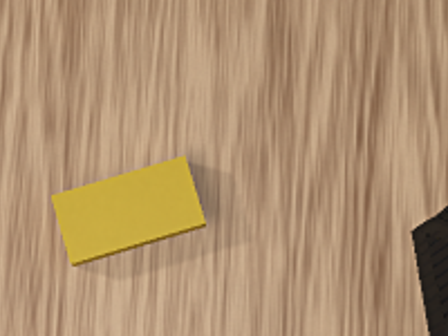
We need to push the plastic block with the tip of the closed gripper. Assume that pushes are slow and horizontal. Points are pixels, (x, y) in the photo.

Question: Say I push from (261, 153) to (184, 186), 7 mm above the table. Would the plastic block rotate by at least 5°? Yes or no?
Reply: No
